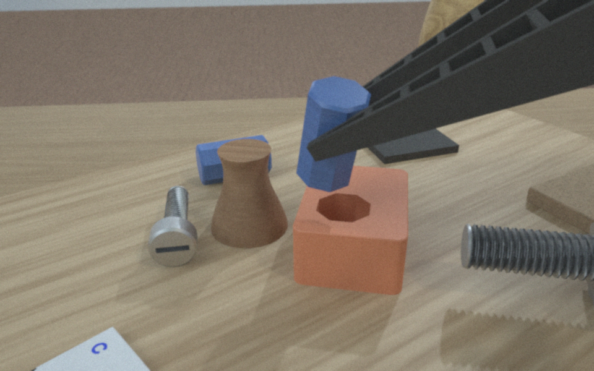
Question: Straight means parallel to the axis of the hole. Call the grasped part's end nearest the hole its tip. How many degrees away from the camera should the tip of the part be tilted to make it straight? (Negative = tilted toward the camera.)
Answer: -13°
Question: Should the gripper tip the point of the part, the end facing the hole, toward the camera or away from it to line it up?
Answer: Toward the camera
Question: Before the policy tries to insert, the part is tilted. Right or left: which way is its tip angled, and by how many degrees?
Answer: Left, 8 degrees
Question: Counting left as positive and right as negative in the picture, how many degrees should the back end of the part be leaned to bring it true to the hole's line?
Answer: 8°
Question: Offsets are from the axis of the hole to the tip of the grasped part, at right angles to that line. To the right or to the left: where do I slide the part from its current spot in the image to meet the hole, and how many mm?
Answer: To the right, 9.4 mm
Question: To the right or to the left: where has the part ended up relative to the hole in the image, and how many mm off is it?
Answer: To the left, 9.4 mm
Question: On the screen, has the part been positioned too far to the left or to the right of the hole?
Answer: It has been positioned too far to the left.
